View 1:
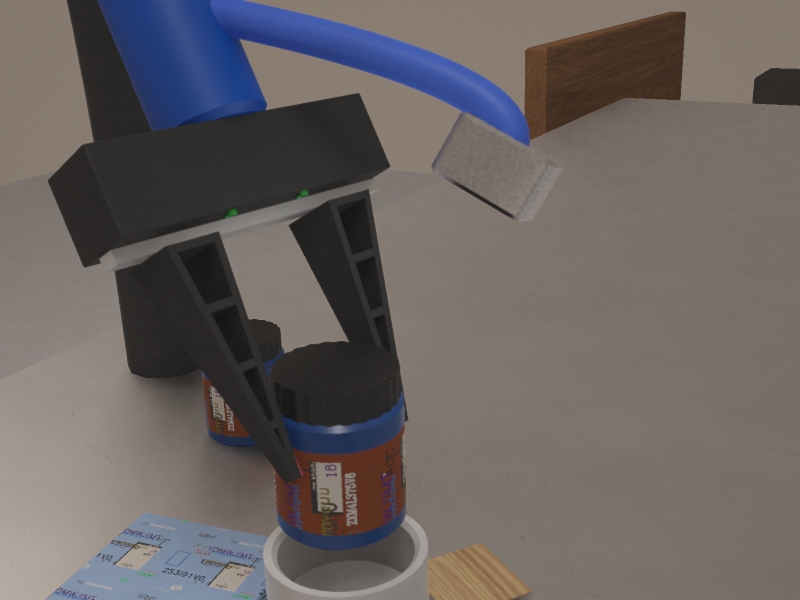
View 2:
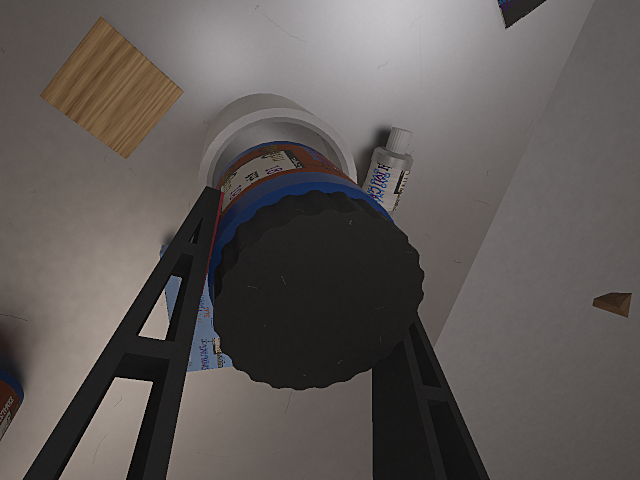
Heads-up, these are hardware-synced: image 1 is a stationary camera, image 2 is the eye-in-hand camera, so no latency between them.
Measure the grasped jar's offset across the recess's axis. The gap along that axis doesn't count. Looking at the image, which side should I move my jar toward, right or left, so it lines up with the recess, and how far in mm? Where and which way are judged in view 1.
Right, 0.8 mm
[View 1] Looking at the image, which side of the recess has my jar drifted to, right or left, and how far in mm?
Left, 0.8 mm
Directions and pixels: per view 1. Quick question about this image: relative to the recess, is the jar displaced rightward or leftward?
It's displaced leftward.
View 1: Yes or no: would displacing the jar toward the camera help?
Yes
